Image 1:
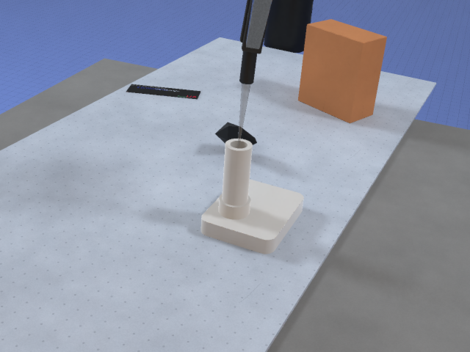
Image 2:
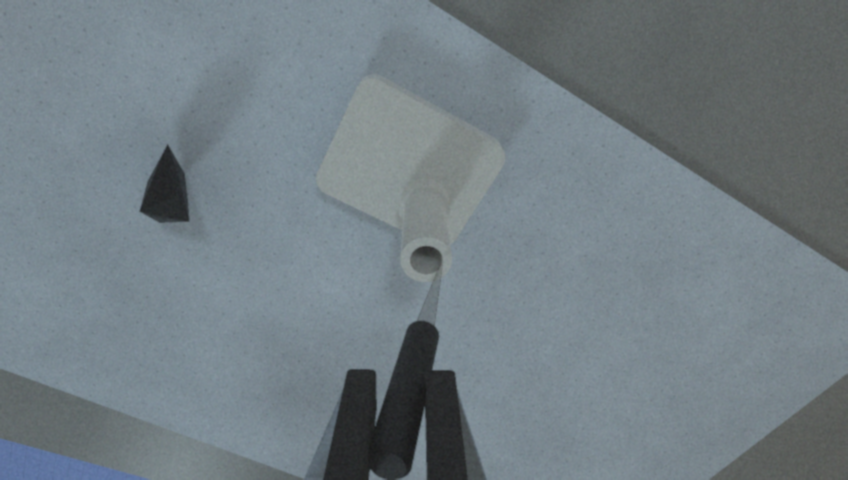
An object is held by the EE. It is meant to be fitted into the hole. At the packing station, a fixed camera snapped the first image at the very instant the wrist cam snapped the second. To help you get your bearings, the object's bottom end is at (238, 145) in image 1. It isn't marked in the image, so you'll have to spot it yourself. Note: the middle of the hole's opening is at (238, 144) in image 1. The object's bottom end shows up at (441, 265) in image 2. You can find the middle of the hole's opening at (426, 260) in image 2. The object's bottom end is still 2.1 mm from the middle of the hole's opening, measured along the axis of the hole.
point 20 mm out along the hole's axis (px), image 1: (240, 117)
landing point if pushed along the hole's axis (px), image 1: (238, 148)
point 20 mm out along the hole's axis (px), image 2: (427, 291)
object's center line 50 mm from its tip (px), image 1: (247, 71)

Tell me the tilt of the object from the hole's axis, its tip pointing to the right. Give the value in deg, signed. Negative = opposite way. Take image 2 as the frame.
9

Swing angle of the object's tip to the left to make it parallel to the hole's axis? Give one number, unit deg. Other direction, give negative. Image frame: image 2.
9
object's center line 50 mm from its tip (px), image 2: (418, 349)
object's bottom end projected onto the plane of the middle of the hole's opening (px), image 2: (441, 262)

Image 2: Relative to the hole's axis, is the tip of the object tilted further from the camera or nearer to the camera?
further
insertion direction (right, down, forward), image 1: [-0.06, 0.87, 0.49]

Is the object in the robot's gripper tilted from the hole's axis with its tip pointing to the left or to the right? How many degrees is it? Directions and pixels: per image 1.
left, 3°
